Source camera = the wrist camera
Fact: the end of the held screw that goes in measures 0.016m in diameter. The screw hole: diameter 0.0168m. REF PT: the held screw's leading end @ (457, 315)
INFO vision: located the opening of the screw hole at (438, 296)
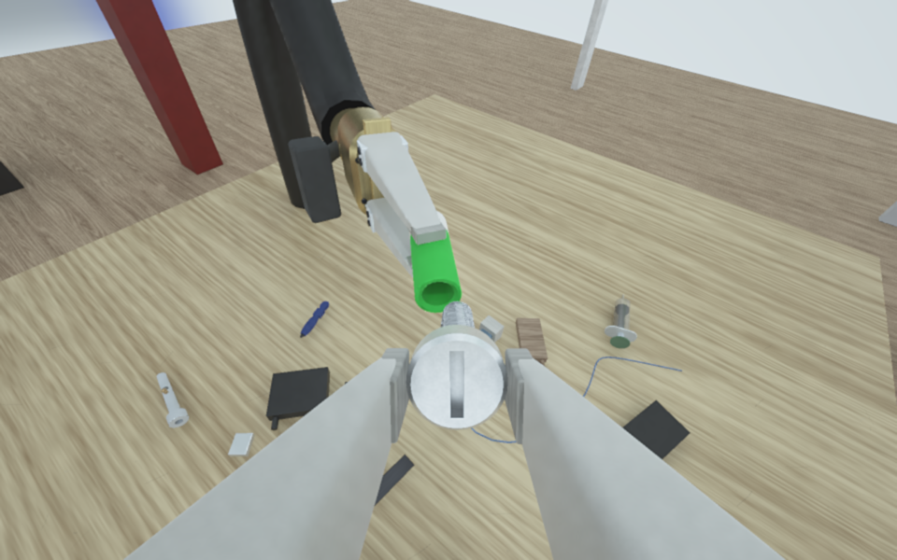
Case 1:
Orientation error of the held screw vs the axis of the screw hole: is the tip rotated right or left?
right

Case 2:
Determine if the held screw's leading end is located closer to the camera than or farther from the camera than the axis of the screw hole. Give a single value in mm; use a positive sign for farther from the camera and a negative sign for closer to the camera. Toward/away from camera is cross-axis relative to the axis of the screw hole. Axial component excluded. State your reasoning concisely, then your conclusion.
Tip at (457, 315), screw hole at (438, 296)
Gap along the axis ≈ 5.6 mm
Pushed straight in, it lands at (455, 307)
Its miss has a component of 14.1 px farther from the camera
Scale that way ≈ 1.36 px/mm
Offset = 14.1 / 1.36 = 10.4 mm
Final answer: 10.4

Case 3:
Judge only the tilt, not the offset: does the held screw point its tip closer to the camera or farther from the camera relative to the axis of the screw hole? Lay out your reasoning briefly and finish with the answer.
If it were straight, the held screw would be seen about 47° from end-on
It's seen about 14° from end-on
Its rear end leans 47 - 14 = 33° closer to the camera, so its tip points farther from the camera
Final answer: farther

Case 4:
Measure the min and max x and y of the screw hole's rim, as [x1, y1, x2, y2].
[422, 284, 454, 308]

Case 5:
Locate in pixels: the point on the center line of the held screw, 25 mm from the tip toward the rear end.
(457, 328)

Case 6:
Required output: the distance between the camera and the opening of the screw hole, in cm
19.1 cm

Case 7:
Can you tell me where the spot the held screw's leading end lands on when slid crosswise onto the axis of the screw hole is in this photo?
(439, 304)
